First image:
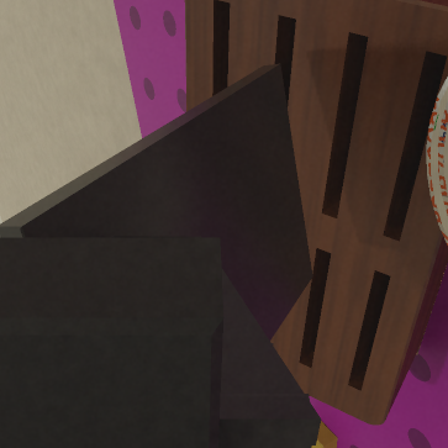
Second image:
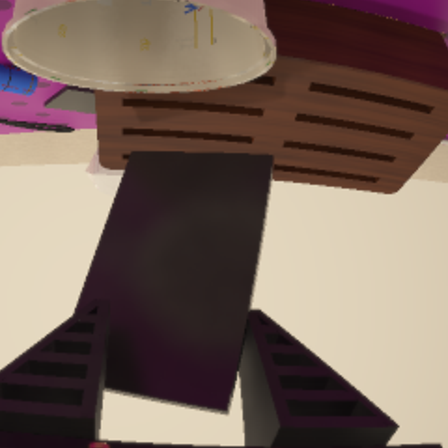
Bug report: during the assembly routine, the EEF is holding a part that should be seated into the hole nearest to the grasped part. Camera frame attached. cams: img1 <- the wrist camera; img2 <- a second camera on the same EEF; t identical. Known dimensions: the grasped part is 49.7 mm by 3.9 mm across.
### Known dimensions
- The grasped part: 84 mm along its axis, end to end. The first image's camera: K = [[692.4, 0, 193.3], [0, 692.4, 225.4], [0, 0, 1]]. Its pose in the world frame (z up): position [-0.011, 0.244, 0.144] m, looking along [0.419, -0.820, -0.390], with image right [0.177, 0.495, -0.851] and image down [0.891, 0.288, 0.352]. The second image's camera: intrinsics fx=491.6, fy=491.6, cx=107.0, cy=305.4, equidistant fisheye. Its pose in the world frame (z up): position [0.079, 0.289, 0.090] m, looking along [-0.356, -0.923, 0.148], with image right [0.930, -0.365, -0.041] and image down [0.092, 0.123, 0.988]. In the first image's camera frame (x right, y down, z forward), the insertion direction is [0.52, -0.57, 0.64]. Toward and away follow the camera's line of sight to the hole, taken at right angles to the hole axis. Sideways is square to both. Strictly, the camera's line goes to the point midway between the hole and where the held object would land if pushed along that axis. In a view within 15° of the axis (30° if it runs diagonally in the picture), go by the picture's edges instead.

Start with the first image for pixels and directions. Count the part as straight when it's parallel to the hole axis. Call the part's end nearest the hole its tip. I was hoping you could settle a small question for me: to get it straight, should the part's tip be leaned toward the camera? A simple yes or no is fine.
Yes
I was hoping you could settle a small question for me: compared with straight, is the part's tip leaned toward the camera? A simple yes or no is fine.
No
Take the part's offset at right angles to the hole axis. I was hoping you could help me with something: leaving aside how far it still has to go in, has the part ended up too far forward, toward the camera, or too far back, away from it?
back
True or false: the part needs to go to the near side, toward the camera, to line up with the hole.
True
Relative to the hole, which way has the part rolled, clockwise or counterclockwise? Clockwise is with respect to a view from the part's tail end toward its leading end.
counterclockwise
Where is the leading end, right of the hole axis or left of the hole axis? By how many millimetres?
3.3 mm left
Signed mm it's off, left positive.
3.3 mm
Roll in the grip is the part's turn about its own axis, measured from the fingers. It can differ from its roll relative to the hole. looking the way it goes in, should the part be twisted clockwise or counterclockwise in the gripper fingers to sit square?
clockwise
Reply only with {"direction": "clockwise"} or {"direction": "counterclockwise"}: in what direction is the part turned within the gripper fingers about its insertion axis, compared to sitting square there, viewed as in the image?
{"direction": "counterclockwise"}
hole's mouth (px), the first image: (342, 134)
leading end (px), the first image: (289, 176)
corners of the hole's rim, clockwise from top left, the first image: (349, 32), (368, 36), (337, 218), (321, 213)
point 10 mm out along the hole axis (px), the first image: (325, 156)
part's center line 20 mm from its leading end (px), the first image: (256, 211)
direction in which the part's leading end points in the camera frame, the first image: [0.44, -0.40, 0.80]
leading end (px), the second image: (200, 155)
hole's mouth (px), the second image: (194, 106)
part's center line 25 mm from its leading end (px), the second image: (185, 213)
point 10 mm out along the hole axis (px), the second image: (195, 128)
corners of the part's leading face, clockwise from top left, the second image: (131, 151), (273, 154), (274, 162), (134, 158)
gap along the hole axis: 18.0 mm
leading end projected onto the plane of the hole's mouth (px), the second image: (198, 115)
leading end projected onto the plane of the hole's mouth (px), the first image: (322, 136)
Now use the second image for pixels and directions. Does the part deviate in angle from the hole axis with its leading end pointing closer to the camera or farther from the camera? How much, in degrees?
7 degrees farther
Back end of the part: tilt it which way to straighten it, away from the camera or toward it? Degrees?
Away from the camera, 7°
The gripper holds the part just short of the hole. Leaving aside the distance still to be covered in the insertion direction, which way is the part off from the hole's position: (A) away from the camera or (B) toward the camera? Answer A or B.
A
